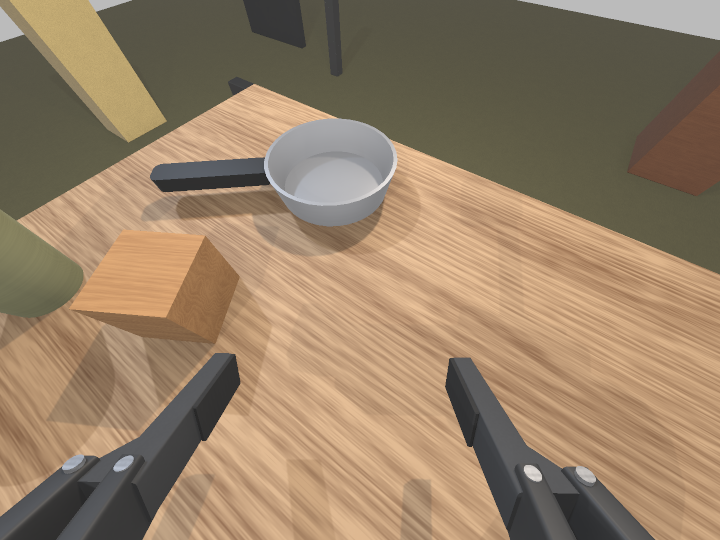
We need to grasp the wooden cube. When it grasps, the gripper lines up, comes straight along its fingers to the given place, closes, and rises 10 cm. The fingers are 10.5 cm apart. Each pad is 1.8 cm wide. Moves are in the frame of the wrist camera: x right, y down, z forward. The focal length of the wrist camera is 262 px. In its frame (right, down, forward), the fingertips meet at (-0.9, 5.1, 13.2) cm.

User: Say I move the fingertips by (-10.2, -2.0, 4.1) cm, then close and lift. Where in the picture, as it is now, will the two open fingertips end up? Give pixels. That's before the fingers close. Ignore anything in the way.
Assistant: (113, 315) and (270, 317)

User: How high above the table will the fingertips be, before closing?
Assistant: 2.6 cm

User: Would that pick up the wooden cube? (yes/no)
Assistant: yes

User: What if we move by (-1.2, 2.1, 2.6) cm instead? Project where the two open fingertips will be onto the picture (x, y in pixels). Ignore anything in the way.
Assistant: (238, 386) and (412, 390)

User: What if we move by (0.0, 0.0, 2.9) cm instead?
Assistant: (260, 350) and (431, 353)
